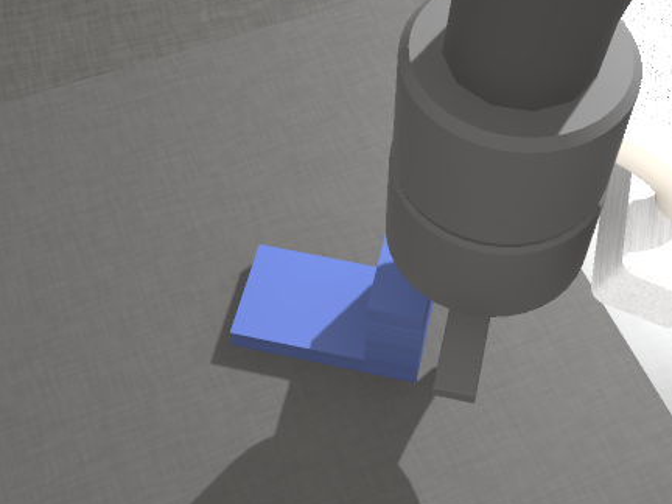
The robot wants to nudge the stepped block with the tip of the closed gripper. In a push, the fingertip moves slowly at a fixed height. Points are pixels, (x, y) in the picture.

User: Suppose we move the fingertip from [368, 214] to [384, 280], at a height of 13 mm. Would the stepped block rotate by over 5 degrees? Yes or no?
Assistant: Yes

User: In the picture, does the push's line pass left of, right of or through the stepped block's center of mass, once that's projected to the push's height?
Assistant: Right of it

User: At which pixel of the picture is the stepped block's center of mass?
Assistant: [370, 301]

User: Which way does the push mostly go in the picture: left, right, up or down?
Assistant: down
